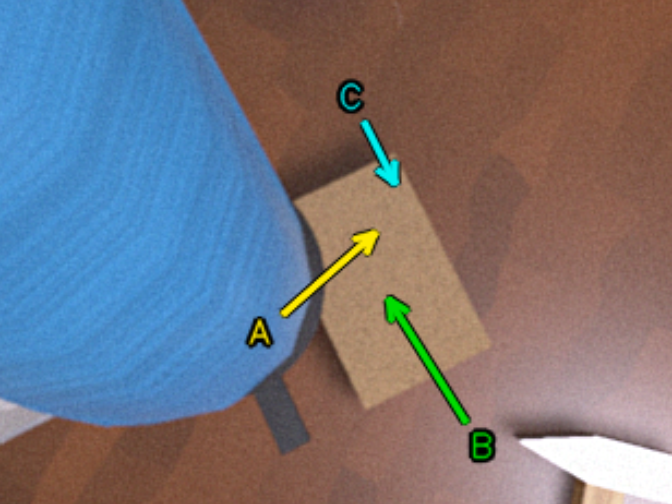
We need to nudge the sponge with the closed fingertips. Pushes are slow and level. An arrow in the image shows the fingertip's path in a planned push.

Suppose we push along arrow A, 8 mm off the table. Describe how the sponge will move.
It slides, and turns clockwise by about 25° (seen from above).
